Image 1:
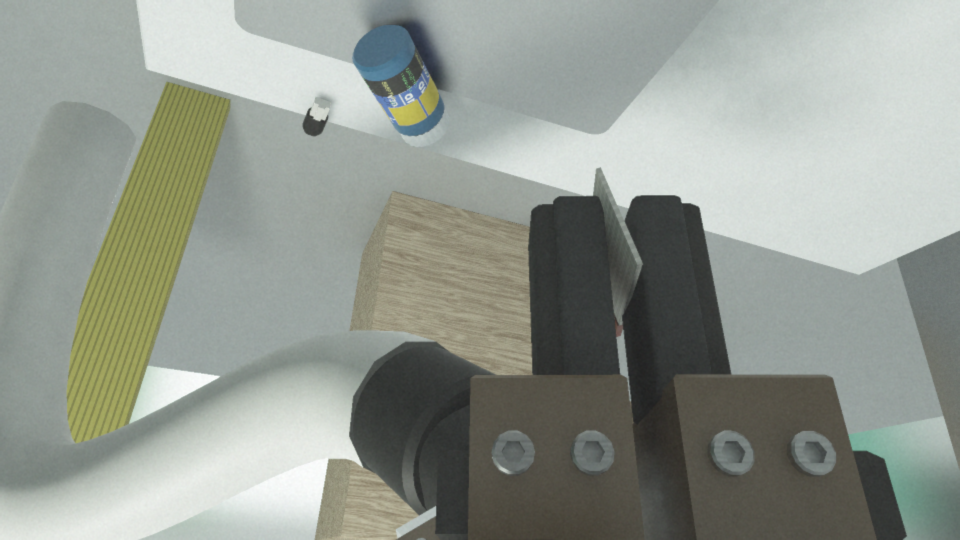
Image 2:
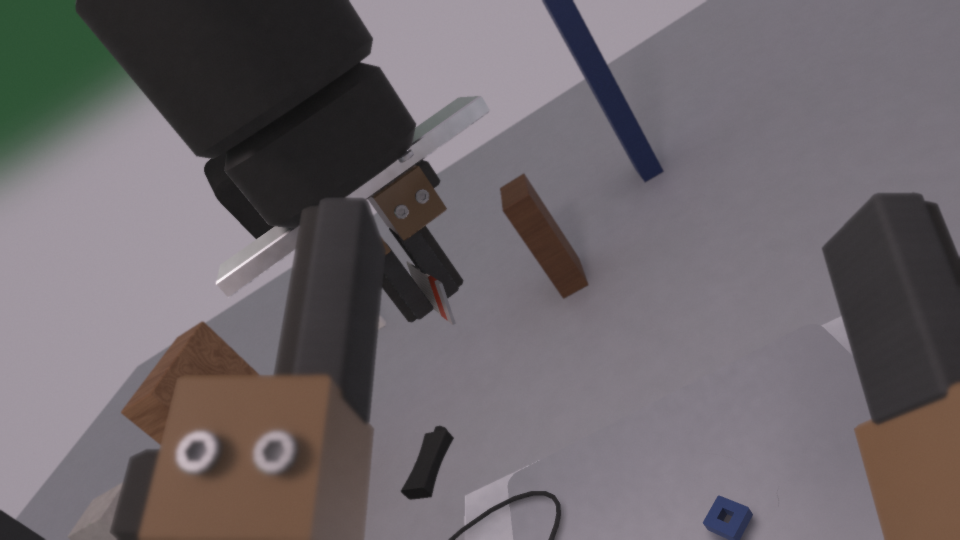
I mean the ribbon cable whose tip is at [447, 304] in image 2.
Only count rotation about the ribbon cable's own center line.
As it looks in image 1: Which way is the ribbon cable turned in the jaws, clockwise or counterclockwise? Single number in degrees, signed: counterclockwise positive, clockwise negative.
15
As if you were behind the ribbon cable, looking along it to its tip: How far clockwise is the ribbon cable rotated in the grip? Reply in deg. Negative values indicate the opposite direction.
-15
